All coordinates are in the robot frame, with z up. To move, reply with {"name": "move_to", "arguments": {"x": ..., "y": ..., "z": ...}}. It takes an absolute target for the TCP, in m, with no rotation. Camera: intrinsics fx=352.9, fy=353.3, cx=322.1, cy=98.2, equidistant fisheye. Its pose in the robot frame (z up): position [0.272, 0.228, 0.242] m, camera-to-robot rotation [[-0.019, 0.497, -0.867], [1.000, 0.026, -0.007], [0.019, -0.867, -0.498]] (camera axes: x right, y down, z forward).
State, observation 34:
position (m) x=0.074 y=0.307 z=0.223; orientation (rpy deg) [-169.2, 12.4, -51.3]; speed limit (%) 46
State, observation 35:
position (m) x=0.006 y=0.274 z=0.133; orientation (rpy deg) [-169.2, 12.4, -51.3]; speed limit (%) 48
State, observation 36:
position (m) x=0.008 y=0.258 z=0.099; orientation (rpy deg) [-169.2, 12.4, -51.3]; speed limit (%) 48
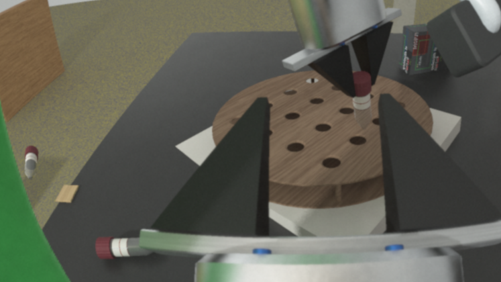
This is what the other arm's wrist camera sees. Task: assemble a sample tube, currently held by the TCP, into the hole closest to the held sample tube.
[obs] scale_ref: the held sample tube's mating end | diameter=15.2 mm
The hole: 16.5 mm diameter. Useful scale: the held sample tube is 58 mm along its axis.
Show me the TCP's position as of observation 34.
x=0.074 y=0.307 z=0.223
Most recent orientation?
[-169.2, 12.4, -51.3]
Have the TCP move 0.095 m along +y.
{"name": "move_to", "arguments": {"x": 0.008, "y": 0.353, "z": 0.099}}
